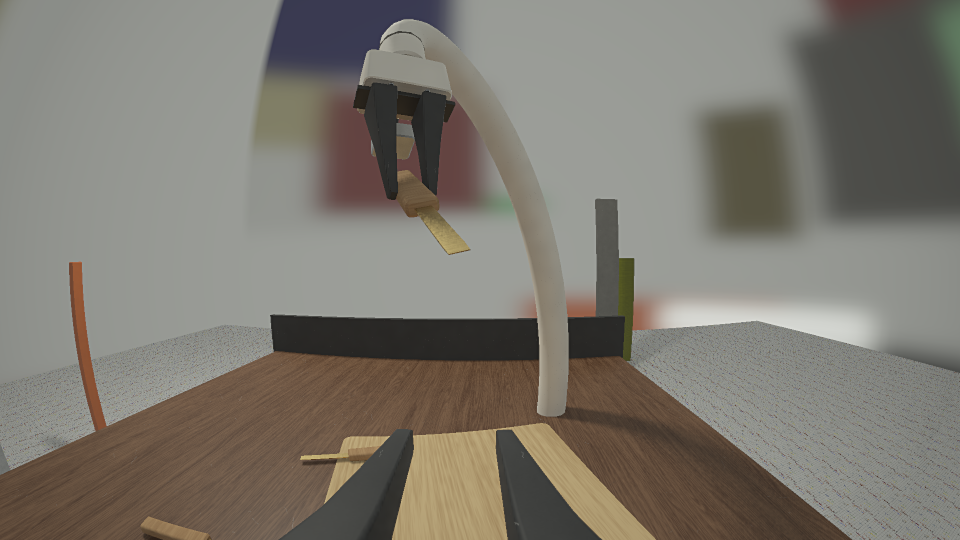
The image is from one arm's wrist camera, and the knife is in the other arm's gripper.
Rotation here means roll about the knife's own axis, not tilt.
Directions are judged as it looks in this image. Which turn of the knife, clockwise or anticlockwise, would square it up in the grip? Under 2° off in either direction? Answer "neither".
Clockwise
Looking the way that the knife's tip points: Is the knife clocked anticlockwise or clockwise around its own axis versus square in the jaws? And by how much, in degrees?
Clockwise, 17°
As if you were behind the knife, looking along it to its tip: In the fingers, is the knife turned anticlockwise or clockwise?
Clockwise
